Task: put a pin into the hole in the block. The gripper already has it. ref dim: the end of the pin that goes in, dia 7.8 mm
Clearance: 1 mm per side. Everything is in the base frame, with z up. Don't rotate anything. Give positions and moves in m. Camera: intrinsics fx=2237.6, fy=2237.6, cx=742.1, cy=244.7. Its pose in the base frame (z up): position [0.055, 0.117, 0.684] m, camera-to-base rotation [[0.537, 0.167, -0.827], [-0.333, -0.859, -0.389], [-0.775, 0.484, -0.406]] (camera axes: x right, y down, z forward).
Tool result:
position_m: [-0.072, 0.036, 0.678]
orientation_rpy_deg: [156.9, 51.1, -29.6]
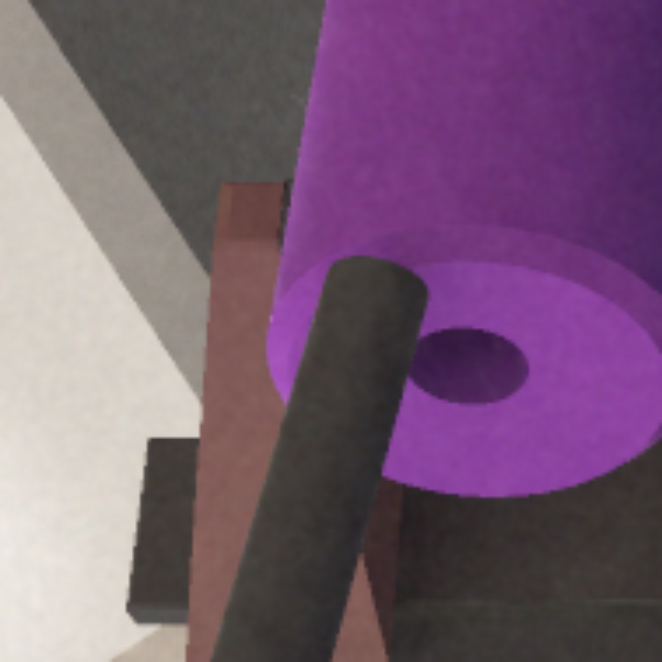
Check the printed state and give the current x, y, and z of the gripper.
[-0.072, 0.036, 0.678]
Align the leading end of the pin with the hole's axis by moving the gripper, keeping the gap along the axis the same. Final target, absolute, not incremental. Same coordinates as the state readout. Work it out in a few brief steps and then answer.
Now at [-0.072, 0.036, 0.678]
Move by [-0.004, -0.013, -0.004]
x: -0.072 - 0.004 = -0.076
y: 0.036 - 0.013 = 0.023
z: 0.678 - 0.004 = 0.674
Answer: [-0.076, 0.023, 0.674]
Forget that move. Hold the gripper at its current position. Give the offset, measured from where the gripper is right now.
[0.000, 0.000, 0.000]
